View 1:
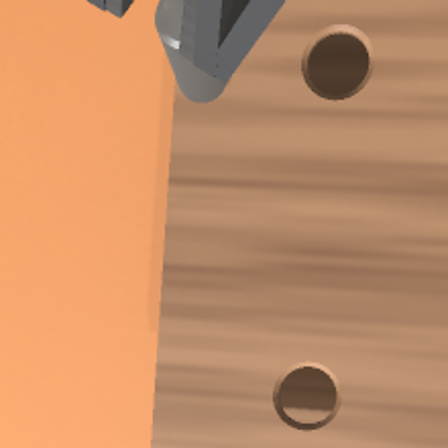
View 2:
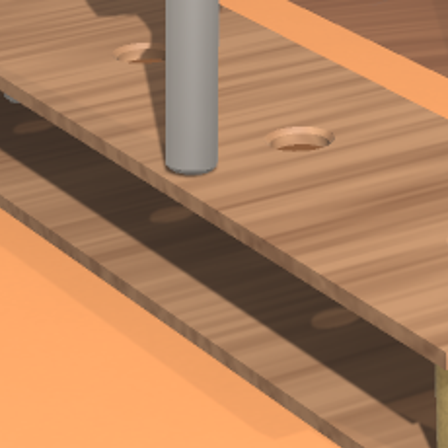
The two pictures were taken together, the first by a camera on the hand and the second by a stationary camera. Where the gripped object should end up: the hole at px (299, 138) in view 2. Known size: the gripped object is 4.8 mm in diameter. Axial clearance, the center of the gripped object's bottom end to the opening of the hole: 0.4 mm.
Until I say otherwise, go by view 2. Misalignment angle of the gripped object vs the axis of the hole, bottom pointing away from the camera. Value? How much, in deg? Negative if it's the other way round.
-4

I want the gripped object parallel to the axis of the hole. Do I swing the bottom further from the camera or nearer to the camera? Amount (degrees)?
further, 4 degrees

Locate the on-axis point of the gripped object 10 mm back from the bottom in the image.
[192, 62]

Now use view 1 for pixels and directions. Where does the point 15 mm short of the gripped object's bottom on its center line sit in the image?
[193, 44]

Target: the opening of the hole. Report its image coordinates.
[337, 62]

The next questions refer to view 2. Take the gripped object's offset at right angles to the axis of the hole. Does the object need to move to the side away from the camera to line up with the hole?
Yes

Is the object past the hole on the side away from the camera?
No

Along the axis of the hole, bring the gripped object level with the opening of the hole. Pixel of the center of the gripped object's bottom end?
[191, 172]

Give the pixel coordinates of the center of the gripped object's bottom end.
[191, 168]

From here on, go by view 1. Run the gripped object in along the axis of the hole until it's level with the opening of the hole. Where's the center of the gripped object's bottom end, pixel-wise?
[203, 78]

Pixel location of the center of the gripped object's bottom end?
[202, 78]

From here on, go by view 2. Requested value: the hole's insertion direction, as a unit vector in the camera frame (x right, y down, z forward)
[0.00, 0.86, 0.50]

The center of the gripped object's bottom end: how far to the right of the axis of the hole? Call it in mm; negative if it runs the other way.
-10.3

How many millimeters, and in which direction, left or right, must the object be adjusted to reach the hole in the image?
10.3 mm, right

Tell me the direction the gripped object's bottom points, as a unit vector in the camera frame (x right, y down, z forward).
[-0.06, 0.90, 0.43]
